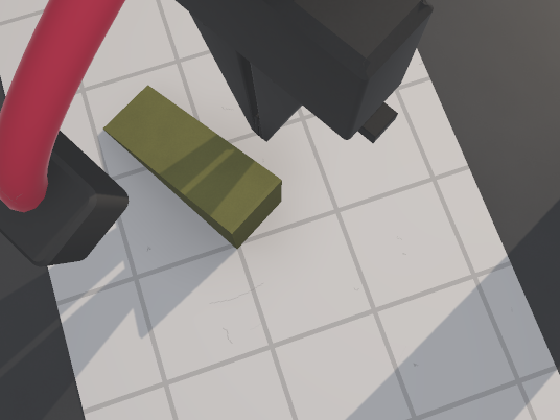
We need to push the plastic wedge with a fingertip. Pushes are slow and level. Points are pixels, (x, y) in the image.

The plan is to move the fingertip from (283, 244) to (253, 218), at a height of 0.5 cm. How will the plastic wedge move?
It slides along with almost no turn.
